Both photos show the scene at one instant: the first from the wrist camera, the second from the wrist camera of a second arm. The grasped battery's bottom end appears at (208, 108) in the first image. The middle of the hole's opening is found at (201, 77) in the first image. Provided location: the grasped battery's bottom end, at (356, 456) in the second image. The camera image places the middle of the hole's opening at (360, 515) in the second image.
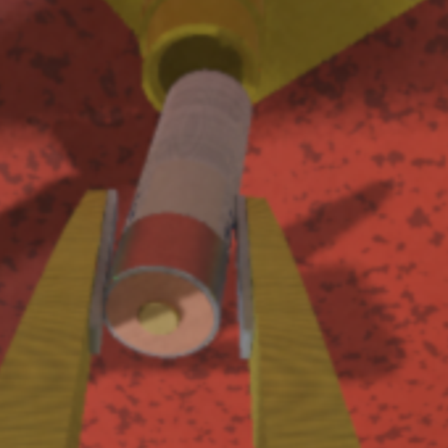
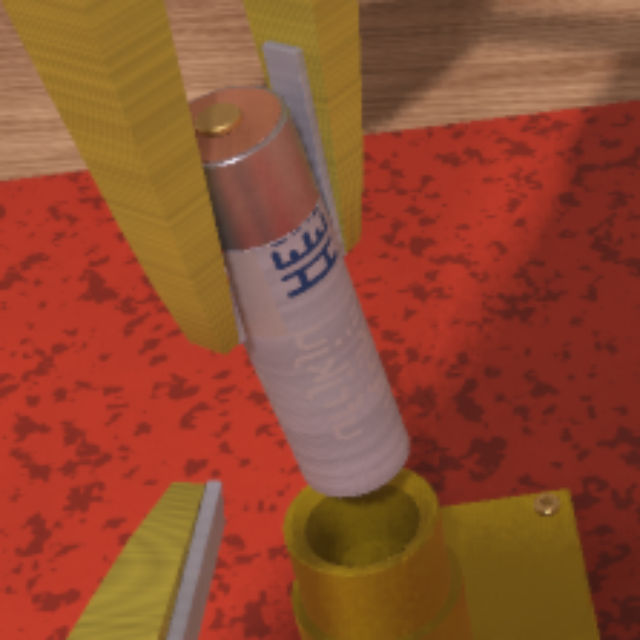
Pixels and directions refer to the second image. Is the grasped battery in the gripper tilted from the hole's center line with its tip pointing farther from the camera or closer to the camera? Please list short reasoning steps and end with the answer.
If it were straight, the grasped battery would be seen about 48° from end-on
It's seen about 46° from end-on
Its back end leans 48 - 46 = 2° closer to the camera, so its tip points farther from the camera
So: farther
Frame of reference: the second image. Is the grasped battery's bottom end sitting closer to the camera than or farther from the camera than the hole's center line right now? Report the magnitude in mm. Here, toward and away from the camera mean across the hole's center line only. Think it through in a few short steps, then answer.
The second image: tip at (356, 456), hole at (360, 515)
The first image: tip at (208, 108), hole at (201, 77)
Let g be the gap along the axis, d the offset away from the second image's camera, and s the offset to the right in the second image
s ≈ 1.5 mm
In the second image it looks 9.6 mm out along the axis: 0.71 g + 0.7 d = 9.6
In the first image it looks 6.4 mm out along the axis: 0.51 g - 0.62 d + 0.6 s = 6.4
Solving: g = 12.3 mm, d = 1.2 mm
So: 1.2 mm farther
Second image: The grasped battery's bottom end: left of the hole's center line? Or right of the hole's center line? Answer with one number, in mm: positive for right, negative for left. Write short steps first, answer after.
Tip at (356, 456), hole at (360, 515)
Gap along the axis ≈ 12.4 mm
Pushed straight in, it lands at (368, 509)
Its miss has a component of 8.8 px right
Scale that way ≈ 5.93 px/mm
Offset = 8.8 / 5.93 = 1.5 mm
So: 1.5
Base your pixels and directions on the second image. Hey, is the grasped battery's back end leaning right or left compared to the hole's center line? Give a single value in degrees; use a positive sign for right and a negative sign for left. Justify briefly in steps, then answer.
Tip at (356, 456)
50 mm back along its center line: (257, 214)
If it were straight, that would be at (297, 197)
The difference has a component of 42.7 px left
At about 7.24 px/mm, that's 42.7 / 7.24 = 5.9 mm
Its back end leans asin(5.9 / 50) = 7° that way, so its tip points right
So: -7
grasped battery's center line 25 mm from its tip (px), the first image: (193, 171)
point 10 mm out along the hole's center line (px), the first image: (200, 101)
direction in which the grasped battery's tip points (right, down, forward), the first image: [0.10, -0.55, 0.83]
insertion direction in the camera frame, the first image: [0.00, -0.61, 0.79]
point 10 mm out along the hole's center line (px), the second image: (350, 473)
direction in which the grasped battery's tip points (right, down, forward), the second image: [0.19, 0.66, 0.73]
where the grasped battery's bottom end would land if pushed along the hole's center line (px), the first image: (209, 78)
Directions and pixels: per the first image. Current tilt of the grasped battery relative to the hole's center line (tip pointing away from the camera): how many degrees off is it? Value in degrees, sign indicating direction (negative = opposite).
4
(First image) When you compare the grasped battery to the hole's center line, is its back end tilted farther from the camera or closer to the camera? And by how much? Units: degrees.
4° closer
